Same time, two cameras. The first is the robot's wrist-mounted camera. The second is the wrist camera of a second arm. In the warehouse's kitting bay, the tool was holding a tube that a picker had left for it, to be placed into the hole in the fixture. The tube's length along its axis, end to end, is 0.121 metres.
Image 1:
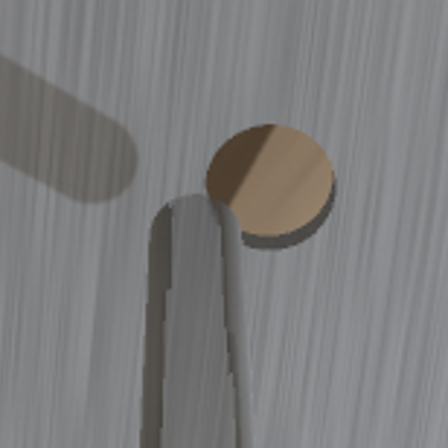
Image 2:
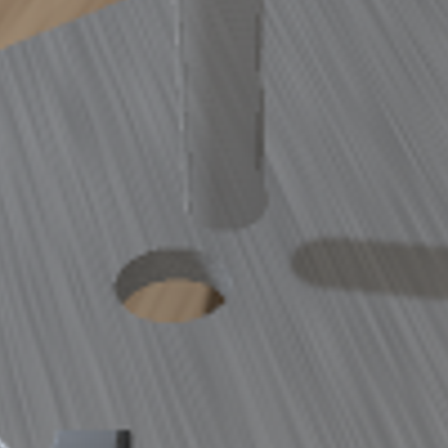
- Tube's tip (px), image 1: (195, 238)
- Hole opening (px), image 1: (270, 188)
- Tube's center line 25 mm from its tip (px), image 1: (196, 316)
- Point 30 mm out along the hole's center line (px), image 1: (279, 275)
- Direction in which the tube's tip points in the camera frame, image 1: [-0.01, -0.41, 0.91]
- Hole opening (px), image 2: (173, 284)
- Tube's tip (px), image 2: (225, 206)
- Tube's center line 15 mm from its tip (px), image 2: (221, 106)
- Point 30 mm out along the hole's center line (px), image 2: (161, 83)
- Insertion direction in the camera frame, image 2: [-0.02, 0.75, 0.67]
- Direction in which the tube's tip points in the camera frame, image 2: [-0.02, 0.75, 0.67]
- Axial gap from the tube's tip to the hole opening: 7.4 mm
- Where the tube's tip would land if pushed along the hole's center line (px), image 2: (226, 252)
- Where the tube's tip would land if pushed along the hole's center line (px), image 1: (195, 217)
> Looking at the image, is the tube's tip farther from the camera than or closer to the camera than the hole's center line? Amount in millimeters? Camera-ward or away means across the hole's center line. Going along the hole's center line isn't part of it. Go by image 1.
2.9 mm farther
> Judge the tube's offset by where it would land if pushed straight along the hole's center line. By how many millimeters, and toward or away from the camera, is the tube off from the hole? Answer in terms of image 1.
2.9 mm away from the camera.
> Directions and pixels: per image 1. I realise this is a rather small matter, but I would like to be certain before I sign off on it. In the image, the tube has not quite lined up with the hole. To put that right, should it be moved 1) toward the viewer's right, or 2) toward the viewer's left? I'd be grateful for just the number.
1
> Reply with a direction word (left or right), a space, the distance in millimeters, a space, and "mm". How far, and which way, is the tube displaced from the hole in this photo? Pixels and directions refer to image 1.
left 8.5 mm
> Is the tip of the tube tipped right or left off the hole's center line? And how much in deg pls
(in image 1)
0 degrees
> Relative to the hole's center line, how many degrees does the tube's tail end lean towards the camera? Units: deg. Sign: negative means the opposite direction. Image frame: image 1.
0
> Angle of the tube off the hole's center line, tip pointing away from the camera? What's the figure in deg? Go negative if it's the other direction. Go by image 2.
0
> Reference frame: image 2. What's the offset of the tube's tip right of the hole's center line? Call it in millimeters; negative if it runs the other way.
+6.8
